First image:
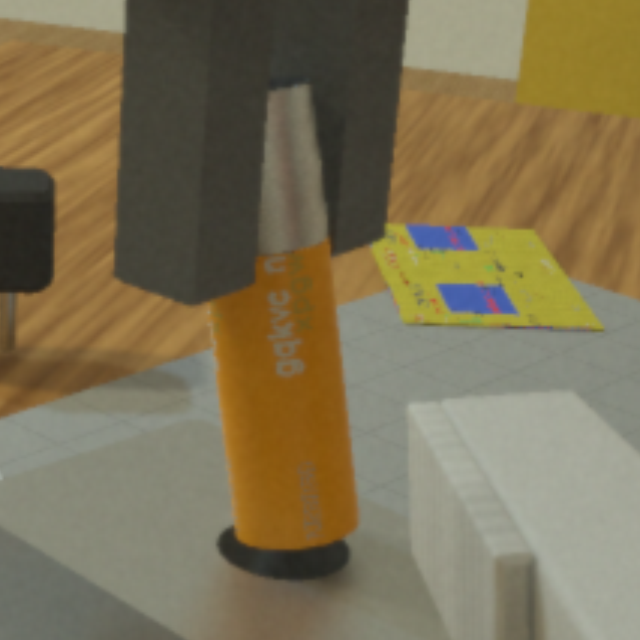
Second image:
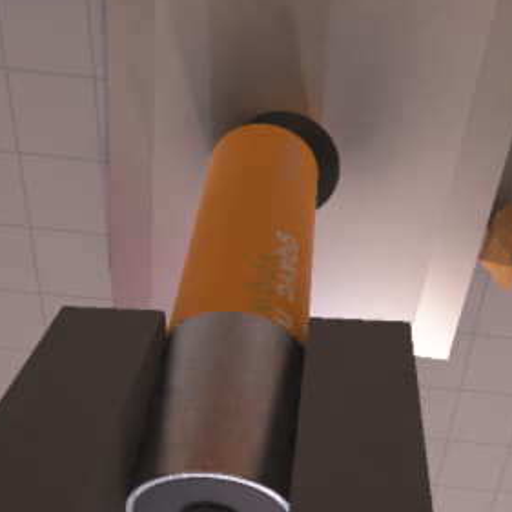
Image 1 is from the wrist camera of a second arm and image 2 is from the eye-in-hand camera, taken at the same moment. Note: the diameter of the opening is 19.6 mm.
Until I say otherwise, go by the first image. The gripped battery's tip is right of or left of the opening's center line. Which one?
Right

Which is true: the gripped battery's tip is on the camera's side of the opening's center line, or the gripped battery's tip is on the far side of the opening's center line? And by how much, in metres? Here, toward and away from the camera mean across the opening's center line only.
0.003 m to the far side

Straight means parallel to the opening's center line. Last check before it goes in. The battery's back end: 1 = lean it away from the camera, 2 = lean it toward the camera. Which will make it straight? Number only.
2

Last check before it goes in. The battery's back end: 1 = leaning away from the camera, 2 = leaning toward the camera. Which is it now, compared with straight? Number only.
1

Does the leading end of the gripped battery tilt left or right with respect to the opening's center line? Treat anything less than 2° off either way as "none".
Right

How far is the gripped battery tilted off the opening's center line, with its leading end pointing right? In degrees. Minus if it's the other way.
+11
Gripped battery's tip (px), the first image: (297, 529)
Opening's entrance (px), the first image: (283, 547)
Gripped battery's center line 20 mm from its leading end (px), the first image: (282, 398)
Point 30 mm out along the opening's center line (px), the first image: (300, 356)
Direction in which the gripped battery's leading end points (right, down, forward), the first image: [0.13, 0.96, 0.24]
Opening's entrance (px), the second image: (283, 167)
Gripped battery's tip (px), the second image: (264, 170)
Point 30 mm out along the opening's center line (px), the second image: (264, 246)
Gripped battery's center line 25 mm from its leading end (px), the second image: (249, 268)
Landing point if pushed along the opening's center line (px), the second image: (265, 166)
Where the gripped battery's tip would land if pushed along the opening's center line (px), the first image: (296, 541)

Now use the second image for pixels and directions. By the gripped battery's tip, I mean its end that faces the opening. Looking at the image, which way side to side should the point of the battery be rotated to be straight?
Right

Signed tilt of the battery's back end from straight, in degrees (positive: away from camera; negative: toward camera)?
+12°

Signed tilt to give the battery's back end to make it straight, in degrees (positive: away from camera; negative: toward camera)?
-12°
